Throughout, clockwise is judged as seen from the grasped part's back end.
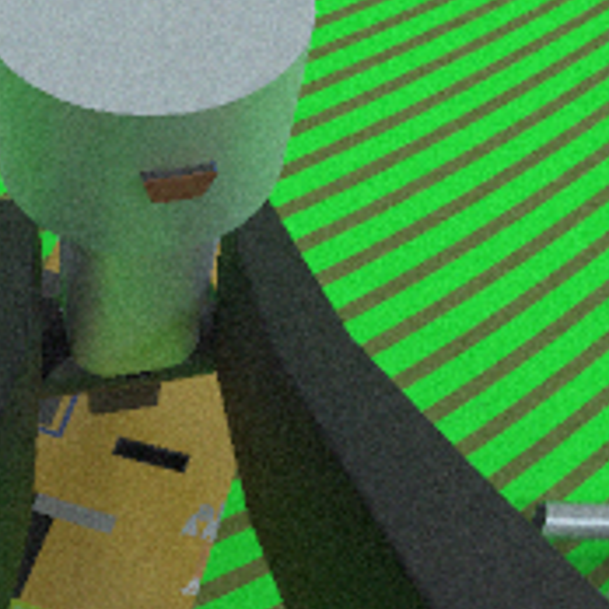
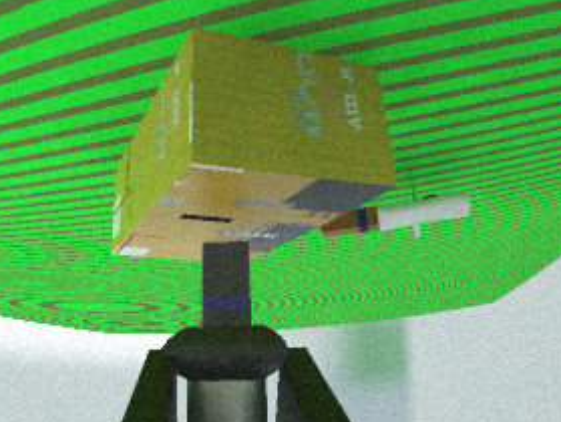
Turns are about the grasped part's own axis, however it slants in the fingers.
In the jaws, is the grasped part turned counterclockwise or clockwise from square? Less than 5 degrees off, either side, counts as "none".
counterclockwise
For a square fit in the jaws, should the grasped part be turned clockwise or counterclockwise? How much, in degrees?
8.4 degrees clockwise
